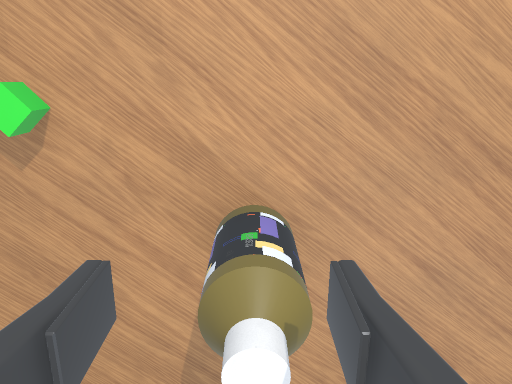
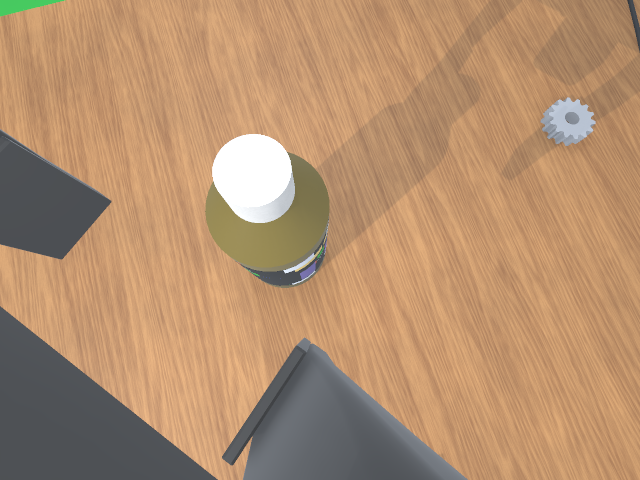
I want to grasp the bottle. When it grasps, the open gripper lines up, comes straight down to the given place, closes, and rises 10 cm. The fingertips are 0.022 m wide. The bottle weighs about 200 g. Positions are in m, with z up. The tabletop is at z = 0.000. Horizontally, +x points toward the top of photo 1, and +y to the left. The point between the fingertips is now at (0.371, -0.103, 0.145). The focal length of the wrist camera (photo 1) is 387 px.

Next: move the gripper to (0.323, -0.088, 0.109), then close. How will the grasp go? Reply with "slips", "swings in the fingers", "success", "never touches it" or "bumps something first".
bumps something first

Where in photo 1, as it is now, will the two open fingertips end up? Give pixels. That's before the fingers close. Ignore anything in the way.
(119, 340) and (276, 340)

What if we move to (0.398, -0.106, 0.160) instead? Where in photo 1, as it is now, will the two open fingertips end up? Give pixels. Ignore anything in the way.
(97, 232) and (355, 233)

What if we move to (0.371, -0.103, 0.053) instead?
(169, 203) and (297, 203)

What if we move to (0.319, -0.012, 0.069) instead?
(7, 301) and (136, 301)

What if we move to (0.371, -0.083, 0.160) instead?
(30, 317) and (273, 317)

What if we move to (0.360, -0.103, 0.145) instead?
(117, 318) and (326, 318)

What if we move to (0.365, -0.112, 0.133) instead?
(151, 285) and (345, 285)

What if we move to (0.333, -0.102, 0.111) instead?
(146, 324) and (307, 324)

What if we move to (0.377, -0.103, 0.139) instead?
(117, 265) and (326, 266)
